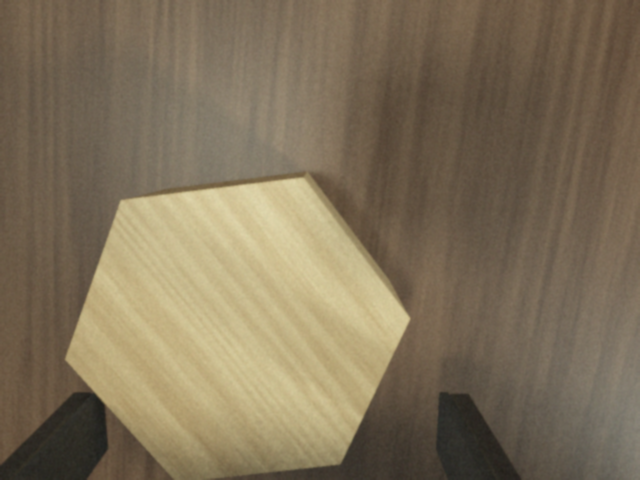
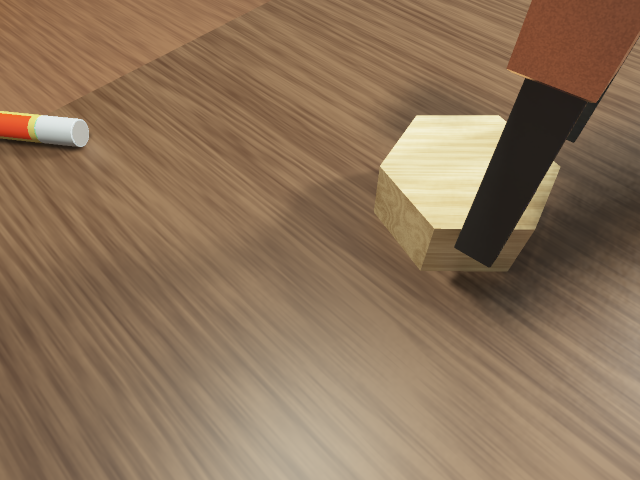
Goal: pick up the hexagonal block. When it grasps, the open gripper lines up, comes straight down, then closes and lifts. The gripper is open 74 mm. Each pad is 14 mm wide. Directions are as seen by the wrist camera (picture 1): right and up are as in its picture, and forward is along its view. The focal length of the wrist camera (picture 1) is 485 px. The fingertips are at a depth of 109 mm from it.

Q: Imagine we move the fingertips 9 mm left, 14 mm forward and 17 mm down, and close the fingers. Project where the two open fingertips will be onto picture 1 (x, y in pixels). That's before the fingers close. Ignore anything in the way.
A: (94, 465) and (386, 466)

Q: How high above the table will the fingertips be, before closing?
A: 15 mm

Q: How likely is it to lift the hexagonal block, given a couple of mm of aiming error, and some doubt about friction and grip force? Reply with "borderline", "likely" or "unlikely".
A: unlikely
